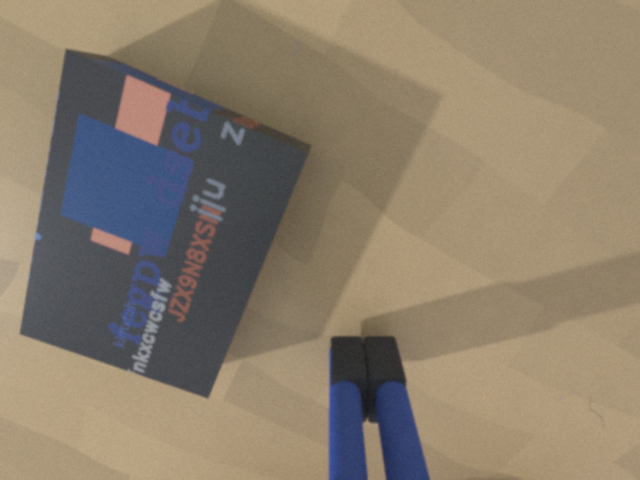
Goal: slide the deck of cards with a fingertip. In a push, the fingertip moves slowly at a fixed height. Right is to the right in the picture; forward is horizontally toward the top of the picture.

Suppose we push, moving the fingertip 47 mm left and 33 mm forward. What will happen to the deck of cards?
It slides along with almost no turn.

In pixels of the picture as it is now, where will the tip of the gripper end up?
(216, 268)

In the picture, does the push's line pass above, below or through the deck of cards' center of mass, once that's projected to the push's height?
Through it

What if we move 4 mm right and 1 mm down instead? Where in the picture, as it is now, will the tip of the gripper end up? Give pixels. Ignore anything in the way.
(374, 355)
